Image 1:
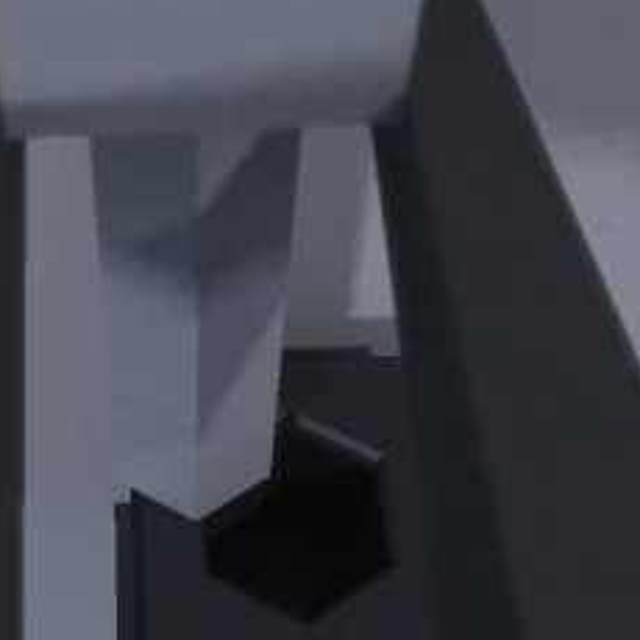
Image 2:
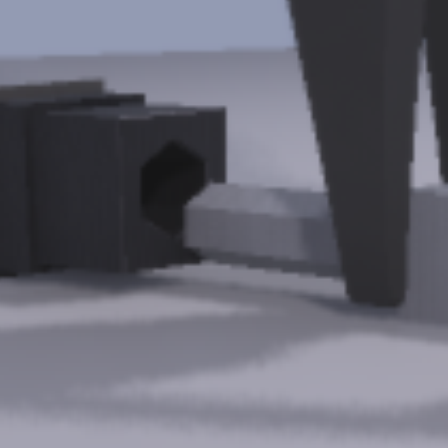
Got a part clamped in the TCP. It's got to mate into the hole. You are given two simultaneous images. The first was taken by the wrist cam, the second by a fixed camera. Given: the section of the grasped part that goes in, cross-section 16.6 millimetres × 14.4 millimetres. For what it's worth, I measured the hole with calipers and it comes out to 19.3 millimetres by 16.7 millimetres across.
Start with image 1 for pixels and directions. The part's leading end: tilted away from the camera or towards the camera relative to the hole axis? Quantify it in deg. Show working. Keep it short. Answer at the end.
Leading end at (191, 437)
50 mm back along its center line: (192, 131)
If it were straight, that would be at (182, 135)
The difference has a component of 4.9 px away from the camera
At about 11.39 px/mm, that's 4.9 / 11.39 = 0.4 mm
Its back end leans asin(0.4 / 50) = 0° that way
Answer: 0 deg
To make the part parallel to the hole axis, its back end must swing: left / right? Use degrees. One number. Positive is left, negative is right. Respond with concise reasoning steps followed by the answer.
Leading end at (191, 437)
50 mm back along its center line: (192, 131)
If it were straight, that would be at (182, 135)
The difference has a component of 9.2 px right
At about 13.91 px/mm, that's 9.2 / 13.91 = 0.7 mm
Its back end leans asin(0.7 / 50) = 1° that way, so its leading end points left
Answer: +1
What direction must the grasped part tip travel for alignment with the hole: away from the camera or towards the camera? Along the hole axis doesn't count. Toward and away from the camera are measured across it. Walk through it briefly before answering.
Image 1: leading end at (191, 437), hole at (294, 511)
Image 2: leading end at (212, 222), hole at (175, 189)
Let g be the gap along the axis, d the offset away from image 1's camera, and s the offset to the right in image 1
s ≈ -9.9 mm
In image 1 it looks 5.3 mm out along the axis: 0.38 g + 0.92 d + 0.08 s = 5.3
In image 2 it looks 8.0 mm out along the axis: 0.65 g + 0.03 d - 0.76 s = 8.0
Solving: g = 0.4 mm, d = 6.4 mm
Answer: towards
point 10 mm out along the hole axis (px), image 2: (208, 192)
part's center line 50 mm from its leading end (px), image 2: (383, 241)
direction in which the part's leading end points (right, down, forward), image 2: [-0.61, -0.15, 0.78]
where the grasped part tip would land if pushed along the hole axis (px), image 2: (211, 222)
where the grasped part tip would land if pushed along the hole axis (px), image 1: (191, 438)
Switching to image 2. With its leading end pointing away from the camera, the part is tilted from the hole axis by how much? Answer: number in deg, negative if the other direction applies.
+1
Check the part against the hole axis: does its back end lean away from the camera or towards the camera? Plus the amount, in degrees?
towards, 1 deg
